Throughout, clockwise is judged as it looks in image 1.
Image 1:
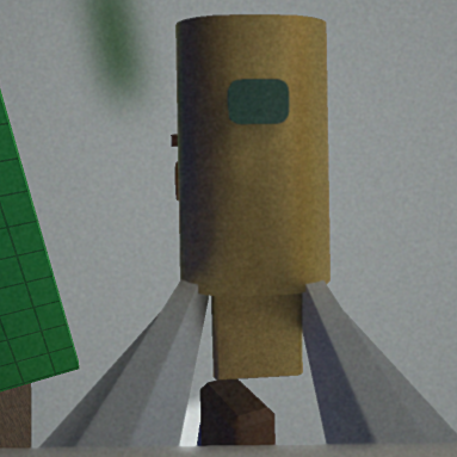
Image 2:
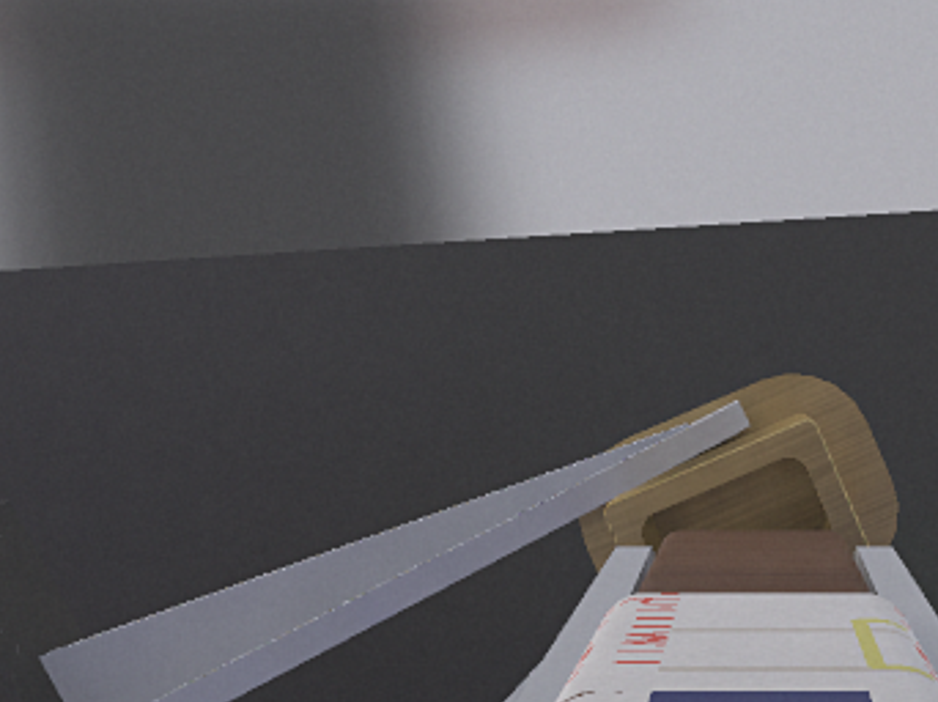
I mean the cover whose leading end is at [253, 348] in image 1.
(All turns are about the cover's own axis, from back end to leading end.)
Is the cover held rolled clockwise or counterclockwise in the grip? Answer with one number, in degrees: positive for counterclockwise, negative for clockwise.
4
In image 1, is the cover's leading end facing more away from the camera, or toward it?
away
